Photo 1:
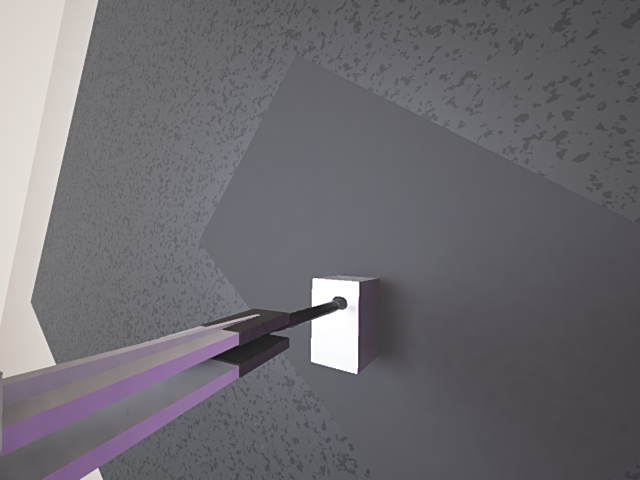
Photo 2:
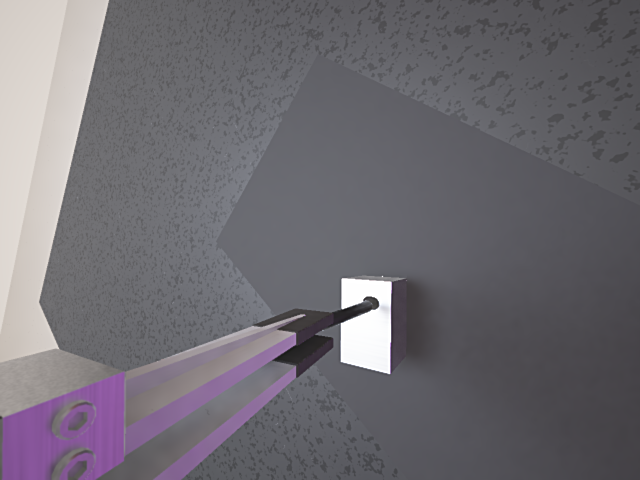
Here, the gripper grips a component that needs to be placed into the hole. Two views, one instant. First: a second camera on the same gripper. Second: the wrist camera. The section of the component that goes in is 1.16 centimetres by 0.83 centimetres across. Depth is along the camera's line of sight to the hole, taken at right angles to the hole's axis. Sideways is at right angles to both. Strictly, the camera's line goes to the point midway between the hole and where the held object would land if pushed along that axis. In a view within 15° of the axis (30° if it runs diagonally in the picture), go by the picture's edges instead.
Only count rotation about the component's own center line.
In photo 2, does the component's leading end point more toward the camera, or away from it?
Away

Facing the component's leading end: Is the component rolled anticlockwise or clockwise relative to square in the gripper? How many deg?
Clockwise, 26.0°

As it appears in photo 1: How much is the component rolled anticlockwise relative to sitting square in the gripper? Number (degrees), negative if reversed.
26.0

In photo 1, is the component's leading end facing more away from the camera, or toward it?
Away

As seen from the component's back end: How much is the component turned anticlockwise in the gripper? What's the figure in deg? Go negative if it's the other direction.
26.0
